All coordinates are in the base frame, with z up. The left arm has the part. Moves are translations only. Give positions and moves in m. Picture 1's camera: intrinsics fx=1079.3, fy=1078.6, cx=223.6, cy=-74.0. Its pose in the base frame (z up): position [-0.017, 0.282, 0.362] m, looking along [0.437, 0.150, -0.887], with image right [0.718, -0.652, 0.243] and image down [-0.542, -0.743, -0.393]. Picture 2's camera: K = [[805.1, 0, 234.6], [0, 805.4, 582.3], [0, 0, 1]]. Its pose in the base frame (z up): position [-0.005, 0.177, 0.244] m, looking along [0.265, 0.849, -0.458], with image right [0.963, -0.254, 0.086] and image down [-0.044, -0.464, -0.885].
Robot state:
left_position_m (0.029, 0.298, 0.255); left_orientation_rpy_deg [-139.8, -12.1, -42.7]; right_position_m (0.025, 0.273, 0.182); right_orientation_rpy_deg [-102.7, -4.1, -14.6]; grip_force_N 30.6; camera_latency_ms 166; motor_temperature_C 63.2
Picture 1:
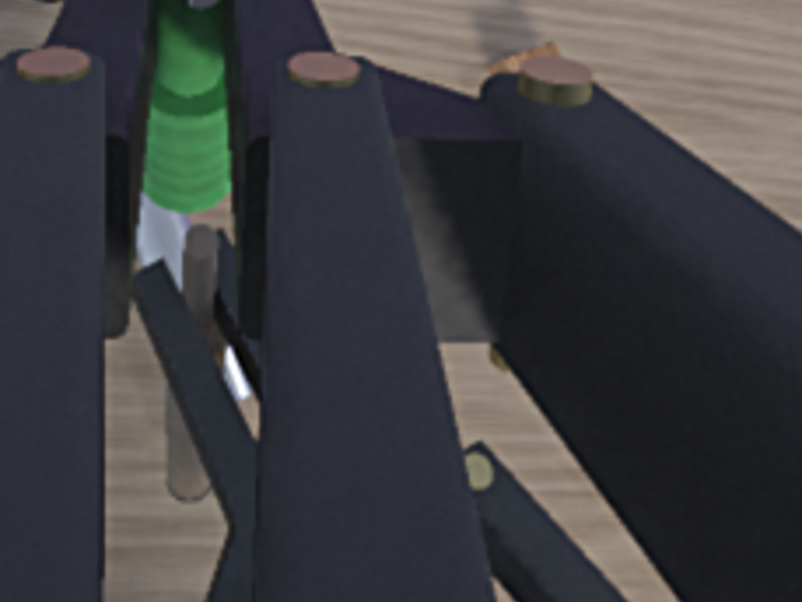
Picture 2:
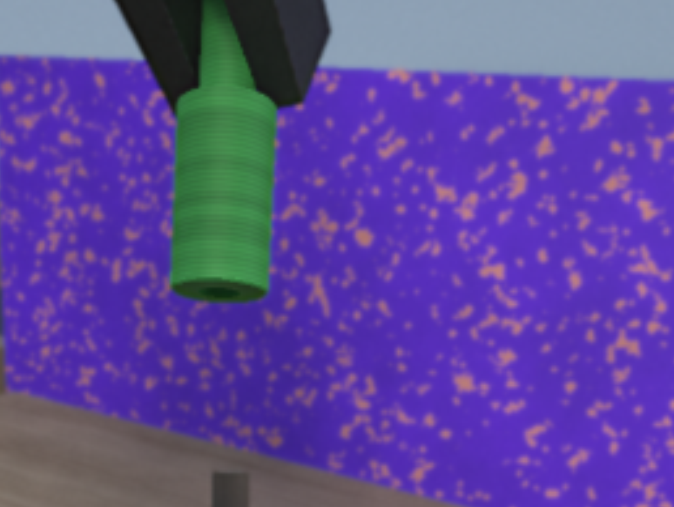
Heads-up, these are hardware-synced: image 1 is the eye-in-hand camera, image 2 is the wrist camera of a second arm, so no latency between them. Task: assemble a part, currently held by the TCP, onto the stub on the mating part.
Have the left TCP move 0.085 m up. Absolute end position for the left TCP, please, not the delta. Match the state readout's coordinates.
(0.029, 0.298, 0.340)

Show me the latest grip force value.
30.6 N
